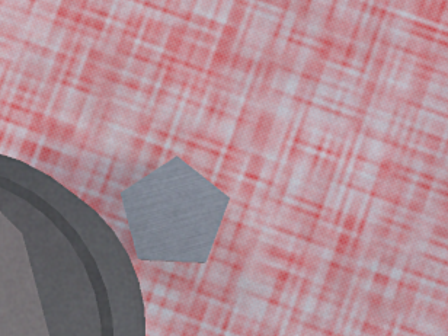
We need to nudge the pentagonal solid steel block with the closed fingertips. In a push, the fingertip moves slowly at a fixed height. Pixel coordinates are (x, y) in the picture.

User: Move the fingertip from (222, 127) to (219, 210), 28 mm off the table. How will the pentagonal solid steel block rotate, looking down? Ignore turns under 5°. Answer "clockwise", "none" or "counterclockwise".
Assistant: clockwise
